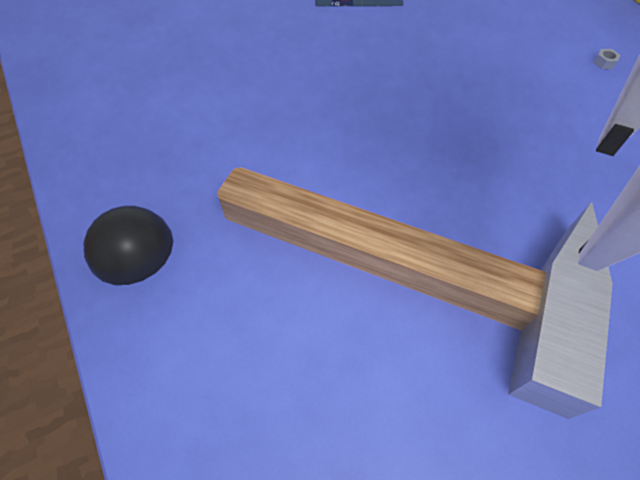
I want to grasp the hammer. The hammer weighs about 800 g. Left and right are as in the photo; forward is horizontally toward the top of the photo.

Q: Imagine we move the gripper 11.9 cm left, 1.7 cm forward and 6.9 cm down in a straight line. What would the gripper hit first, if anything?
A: Nothing
